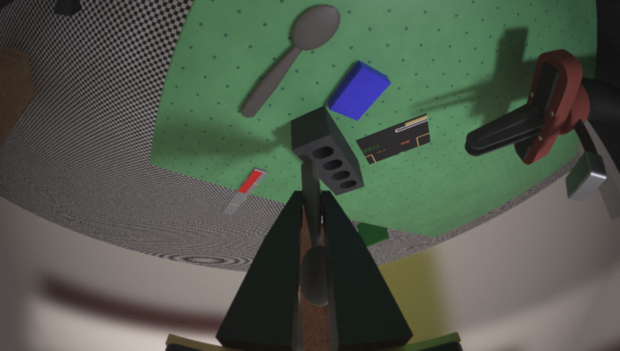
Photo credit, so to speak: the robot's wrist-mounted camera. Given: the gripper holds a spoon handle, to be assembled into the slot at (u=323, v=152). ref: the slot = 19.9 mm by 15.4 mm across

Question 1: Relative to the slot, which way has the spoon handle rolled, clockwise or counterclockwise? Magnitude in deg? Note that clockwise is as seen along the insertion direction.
6° clockwise
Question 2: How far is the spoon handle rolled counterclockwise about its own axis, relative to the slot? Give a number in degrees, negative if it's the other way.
-6
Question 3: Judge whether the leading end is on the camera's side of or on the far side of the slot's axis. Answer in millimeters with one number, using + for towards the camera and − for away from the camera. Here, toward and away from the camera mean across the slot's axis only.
-3.0
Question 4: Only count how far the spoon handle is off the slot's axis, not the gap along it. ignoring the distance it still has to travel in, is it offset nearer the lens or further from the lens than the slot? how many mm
further from the lens, 3.0 mm
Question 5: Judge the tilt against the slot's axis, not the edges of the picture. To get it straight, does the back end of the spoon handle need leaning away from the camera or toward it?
Away from the camera
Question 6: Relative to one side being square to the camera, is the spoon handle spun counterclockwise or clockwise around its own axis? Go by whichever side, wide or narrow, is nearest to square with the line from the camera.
Counterclockwise
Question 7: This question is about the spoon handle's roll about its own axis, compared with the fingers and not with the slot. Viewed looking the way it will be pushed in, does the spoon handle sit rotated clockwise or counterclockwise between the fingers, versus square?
counterclockwise
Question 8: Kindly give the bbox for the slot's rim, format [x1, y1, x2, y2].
[312, 146, 333, 158]
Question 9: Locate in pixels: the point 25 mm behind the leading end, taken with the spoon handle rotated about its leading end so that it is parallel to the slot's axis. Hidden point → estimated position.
(311, 186)
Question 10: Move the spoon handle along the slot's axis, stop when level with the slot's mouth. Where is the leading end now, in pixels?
(308, 156)
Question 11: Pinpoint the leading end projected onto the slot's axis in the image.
(323, 158)
